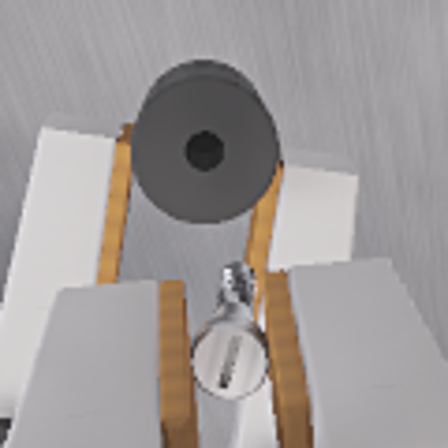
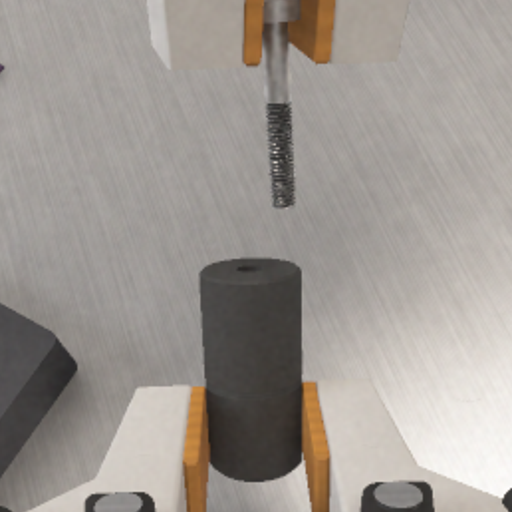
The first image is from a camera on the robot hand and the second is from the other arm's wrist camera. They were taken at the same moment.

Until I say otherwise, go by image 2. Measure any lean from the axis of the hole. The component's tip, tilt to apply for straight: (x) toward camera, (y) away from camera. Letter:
x
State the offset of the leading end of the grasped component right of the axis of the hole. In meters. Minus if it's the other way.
+0.0043
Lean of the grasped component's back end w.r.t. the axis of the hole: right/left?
Left
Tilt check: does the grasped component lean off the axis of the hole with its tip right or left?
Right
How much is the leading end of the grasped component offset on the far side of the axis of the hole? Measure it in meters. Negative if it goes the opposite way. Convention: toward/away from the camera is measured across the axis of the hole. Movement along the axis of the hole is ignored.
-0.0089
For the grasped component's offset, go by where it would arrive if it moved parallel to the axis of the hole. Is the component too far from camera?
No
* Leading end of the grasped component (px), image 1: [237, 278]
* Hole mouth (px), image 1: [204, 151]
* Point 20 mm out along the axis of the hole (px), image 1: [206, 180]
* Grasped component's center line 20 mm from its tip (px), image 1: [230, 355]
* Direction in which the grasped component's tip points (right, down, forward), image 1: [0.06, -0.26, 0.96]
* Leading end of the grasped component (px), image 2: [283, 206]
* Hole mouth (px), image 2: [249, 268]
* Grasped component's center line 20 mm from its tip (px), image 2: [273, 14]
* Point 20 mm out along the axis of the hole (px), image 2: [244, 105]
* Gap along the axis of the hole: 0.0093 m
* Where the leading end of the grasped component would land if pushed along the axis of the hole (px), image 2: [285, 285]
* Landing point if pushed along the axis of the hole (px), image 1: [234, 258]
